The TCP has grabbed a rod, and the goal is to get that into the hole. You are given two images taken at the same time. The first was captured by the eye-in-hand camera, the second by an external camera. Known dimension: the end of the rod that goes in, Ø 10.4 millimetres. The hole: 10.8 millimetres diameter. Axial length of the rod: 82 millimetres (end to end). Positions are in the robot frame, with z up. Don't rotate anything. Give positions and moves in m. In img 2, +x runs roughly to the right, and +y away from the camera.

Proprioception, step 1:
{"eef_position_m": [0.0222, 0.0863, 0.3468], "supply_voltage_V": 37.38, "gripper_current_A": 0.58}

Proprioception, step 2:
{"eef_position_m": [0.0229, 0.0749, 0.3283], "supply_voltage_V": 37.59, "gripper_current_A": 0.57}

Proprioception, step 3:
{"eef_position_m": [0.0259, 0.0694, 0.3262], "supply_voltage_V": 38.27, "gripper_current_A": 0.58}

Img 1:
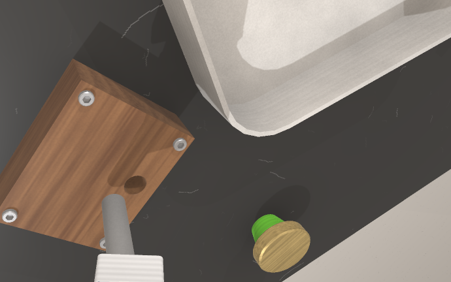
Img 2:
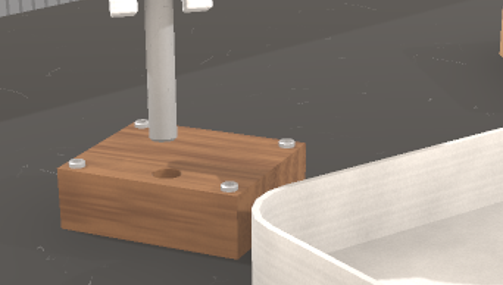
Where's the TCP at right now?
[0.0259, 0.0694, 0.3262]
